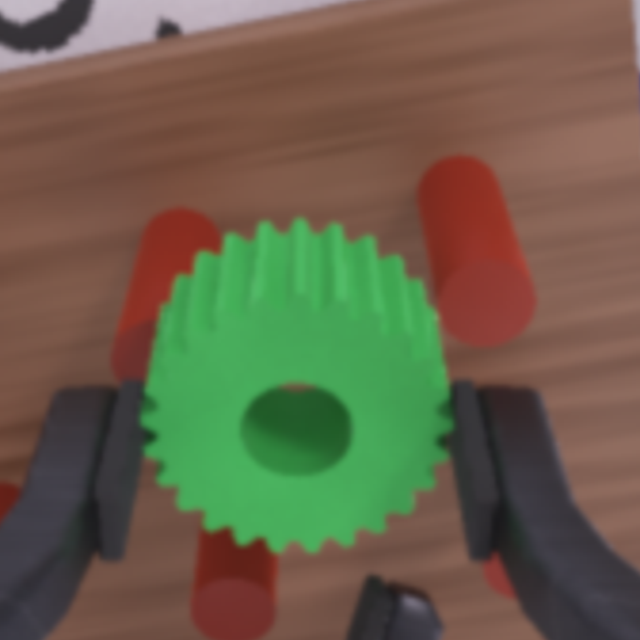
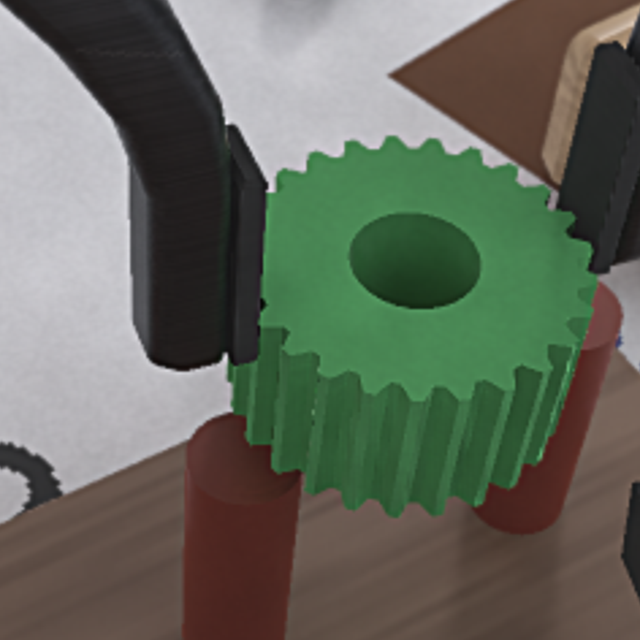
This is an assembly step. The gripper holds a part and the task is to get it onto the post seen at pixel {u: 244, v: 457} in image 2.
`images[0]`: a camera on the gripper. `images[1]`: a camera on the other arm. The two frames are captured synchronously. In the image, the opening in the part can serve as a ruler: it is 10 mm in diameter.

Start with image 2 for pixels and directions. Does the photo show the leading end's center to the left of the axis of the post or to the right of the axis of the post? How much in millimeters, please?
right, 11.1 mm
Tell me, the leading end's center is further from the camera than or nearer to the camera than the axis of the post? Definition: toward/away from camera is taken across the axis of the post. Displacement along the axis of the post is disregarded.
further
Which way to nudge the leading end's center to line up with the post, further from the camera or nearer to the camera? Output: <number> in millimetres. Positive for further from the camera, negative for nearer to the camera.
-8.6
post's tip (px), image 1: [158, 362]
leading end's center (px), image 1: [297, 346]
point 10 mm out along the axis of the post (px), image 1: [147, 417]
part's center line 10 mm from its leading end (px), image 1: [297, 403]
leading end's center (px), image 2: [392, 380]
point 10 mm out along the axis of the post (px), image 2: [249, 376]
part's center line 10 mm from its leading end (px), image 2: [407, 298]
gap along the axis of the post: 1.5 mm
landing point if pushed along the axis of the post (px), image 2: [390, 392]
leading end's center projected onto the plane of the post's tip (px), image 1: [297, 339]
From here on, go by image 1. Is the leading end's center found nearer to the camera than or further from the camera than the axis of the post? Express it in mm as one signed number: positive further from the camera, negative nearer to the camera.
-4.3
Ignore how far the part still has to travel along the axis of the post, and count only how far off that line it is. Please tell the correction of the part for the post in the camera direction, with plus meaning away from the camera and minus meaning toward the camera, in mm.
+4.3 mm
